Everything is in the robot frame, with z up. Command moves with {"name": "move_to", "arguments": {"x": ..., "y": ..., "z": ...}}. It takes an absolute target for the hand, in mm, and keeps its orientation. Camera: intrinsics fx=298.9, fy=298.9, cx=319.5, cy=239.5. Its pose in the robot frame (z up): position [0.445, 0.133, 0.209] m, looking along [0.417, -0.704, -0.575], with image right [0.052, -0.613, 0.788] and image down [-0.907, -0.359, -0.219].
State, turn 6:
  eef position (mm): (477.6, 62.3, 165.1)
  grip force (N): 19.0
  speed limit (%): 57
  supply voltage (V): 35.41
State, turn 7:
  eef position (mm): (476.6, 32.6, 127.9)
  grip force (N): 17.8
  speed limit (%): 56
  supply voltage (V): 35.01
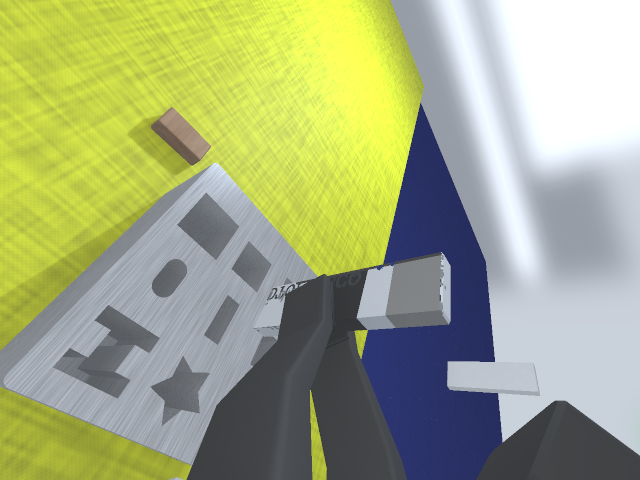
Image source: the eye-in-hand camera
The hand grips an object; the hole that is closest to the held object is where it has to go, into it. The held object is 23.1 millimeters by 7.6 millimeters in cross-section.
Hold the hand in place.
{"name": "move_to", "arguments": {"x": 476.6, "y": 32.6, "z": 127.9}}
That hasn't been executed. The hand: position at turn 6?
(477.6, 62.3, 165.1)
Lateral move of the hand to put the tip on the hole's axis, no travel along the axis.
{"name": "move_to", "arguments": {"x": 475.3, "y": 32.4, "z": 127.9}}
